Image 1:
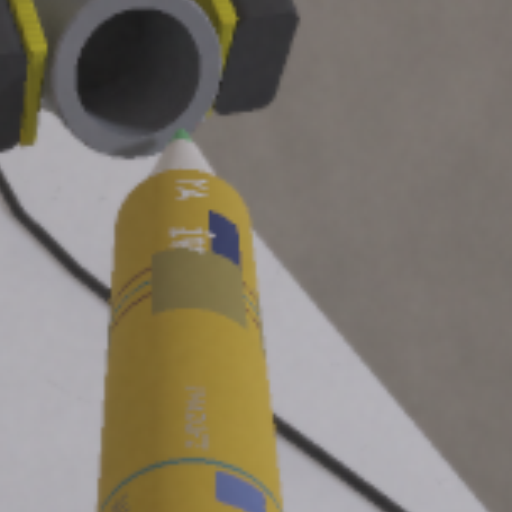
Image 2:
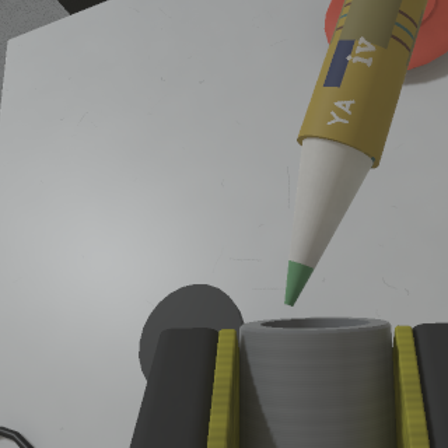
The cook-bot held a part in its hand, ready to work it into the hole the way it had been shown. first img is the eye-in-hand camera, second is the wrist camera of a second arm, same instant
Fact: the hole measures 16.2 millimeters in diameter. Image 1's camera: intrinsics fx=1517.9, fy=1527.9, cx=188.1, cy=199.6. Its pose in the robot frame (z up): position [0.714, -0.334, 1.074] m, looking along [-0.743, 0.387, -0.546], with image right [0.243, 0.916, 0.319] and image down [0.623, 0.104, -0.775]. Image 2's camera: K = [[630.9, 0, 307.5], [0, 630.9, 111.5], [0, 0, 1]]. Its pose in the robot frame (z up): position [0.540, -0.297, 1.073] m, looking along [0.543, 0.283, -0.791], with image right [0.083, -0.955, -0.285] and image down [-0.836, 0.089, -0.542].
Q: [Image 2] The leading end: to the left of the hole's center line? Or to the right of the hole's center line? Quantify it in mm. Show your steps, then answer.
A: Leading end at [288, 305], hole at [315, 322]
Gap along the axis ≈ 2.1 mm
Pushed straight in, it lands at [288, 319]
Its miss has a component of 26.5 px to the left
Scale that way ≈ 6.55 px/mm
Offset = 26.5 / 6.55 = 4.0 mm
=> 4.0 mm left
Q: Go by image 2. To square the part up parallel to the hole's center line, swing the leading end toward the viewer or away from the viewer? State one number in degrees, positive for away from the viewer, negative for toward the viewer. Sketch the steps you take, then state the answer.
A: If it were straight, the part would be seen about 87° from end-on
It's seen about 91° from end-on
Its tail end leans 91 - 87 = 4° away from the viewer, so its leading end points toward the viewer
=> 4
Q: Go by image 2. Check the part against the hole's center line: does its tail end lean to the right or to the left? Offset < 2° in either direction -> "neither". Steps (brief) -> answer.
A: Leading end at [288, 305]
50 mm back along its center line: [375, 34]
If it were straight, that would be at [285, 12]
The difference has a component of 90.9 px to the right
At about 5.52 px/mm, that's 90.9 / 5.52 = 16.5 mm
Its tail end leans asin(16.5 / 50) = 19° that way, so its leading end points to the left
=> Right
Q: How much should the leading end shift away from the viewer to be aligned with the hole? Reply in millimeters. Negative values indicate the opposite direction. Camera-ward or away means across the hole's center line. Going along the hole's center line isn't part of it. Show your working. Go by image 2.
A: Image 2: leading end at [288, 305], hole at [315, 322]
Image 1: leading end at [180, 134], hole at [138, 73]
Let g be the gap along the axis, d the offset away from image 2's camera, and s the offset to the right in image 2
s ≈ -4.0 mm
In image 2 it looks 2.8 mm out along the axis: 1.0 g + 0.08 d = 2.8
In image 1 it looks 2.7 mm across the axis (down is positive): 0.69 d + 0.72 s = 2.7
Solving: g = 2.2 mm, d = 8.1 mm
=> -8.1
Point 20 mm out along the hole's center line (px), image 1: [194, 117]
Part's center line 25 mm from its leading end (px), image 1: [182, 225]
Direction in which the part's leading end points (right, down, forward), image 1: [-0.01, -0.43, 0.90]
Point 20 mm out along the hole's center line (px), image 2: [312, 186]
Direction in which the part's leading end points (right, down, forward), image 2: [-0.31, 0.90, -0.30]
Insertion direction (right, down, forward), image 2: [0.02, 0.97, -0.24]
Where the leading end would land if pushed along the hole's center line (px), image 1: [175, 130]
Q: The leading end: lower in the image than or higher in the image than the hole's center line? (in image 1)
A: Lower
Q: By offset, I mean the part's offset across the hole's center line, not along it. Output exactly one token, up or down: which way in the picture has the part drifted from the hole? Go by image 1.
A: down
